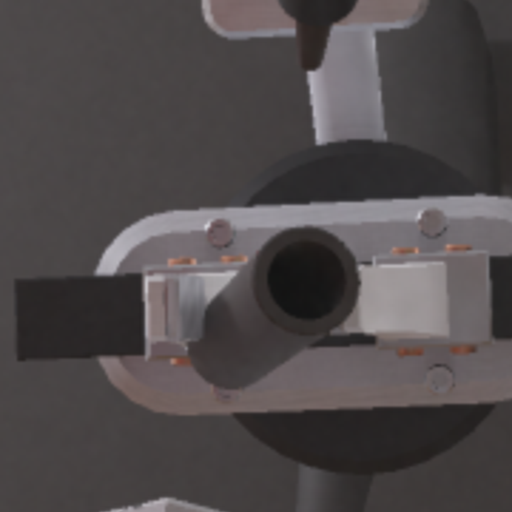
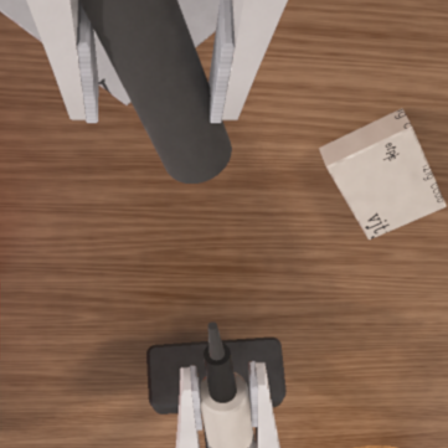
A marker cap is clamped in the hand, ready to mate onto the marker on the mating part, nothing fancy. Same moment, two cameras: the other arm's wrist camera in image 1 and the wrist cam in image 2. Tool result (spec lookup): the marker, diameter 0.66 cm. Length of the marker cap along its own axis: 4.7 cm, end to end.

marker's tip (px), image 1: (310, 59)
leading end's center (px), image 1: (307, 280)
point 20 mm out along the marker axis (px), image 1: (299, 164)
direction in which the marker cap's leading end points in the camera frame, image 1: [0.21, -0.20, -0.96]
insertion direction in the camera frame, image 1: [0.05, -0.36, -0.93]
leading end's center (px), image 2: (197, 155)
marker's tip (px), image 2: (212, 325)
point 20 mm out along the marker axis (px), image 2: (203, 267)
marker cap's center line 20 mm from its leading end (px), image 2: (162, 75)
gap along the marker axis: 4.93 cm
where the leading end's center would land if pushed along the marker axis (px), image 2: (222, 324)
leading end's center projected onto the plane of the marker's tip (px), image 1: (336, 60)
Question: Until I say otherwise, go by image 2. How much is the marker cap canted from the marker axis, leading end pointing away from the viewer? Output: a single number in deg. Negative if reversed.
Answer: +9
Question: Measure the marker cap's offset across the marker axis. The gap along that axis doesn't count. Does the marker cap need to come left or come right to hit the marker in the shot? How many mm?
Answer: Left, 2.0 mm
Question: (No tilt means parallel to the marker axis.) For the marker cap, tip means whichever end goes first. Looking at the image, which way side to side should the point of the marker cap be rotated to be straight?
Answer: Left
